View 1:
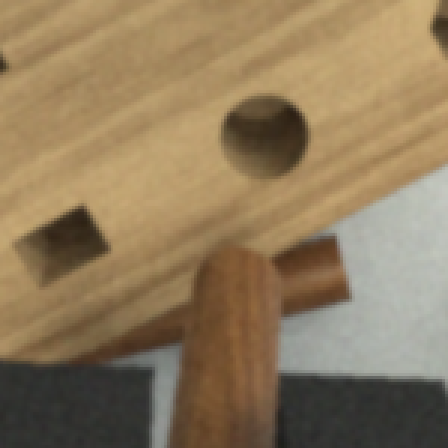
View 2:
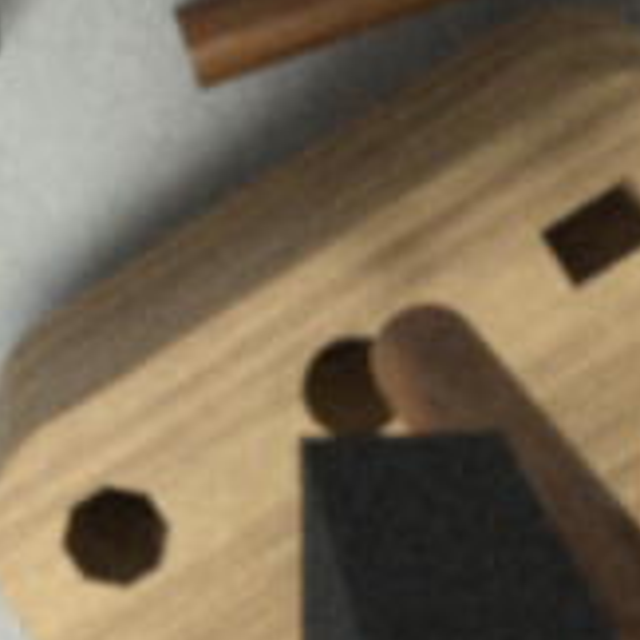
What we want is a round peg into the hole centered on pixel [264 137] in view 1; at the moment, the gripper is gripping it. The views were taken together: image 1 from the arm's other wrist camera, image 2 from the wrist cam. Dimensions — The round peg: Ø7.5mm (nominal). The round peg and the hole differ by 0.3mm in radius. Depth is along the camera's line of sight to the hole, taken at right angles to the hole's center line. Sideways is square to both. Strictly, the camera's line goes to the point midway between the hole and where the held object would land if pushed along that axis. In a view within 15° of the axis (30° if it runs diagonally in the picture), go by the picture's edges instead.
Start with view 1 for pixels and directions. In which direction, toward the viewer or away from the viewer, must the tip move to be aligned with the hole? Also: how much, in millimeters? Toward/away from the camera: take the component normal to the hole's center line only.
toward, 7.3 mm

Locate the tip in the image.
[236, 288]

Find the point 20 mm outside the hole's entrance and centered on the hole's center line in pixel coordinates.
[273, 203]

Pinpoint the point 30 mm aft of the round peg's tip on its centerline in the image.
[222, 434]

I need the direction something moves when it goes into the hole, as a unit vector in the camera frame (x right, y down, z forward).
[0.04, -0.35, 0.94]

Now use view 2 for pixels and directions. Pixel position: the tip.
[426, 356]

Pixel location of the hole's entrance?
[355, 387]

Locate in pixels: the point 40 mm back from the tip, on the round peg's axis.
[575, 558]

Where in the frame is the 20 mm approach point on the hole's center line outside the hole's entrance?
[388, 470]

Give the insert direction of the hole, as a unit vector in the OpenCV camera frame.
[0.02, -0.24, 0.97]

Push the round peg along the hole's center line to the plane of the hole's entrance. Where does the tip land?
[389, 285]

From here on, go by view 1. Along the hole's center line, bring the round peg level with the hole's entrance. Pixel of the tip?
[231, 217]
